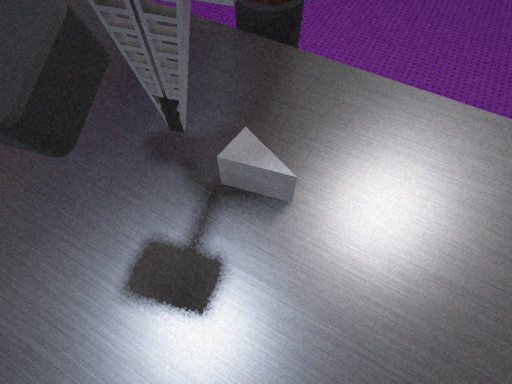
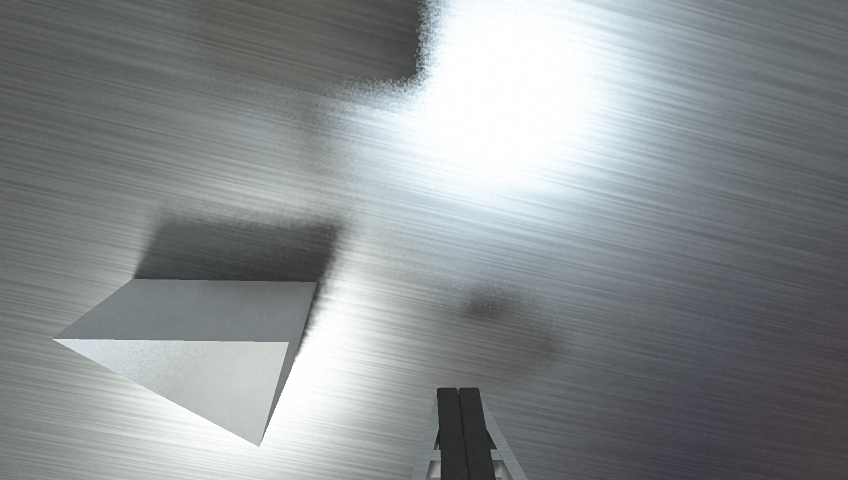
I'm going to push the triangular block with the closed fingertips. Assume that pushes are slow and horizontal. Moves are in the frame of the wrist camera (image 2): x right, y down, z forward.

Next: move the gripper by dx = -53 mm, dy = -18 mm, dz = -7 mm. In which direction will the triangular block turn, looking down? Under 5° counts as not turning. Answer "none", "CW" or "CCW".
CCW

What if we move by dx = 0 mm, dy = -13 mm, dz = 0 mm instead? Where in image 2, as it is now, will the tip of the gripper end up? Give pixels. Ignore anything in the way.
(457, 354)

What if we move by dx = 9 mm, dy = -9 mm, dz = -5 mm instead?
(489, 370)

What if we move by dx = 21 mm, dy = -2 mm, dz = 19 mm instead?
(516, 374)

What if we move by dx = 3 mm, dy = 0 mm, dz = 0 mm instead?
(466, 396)
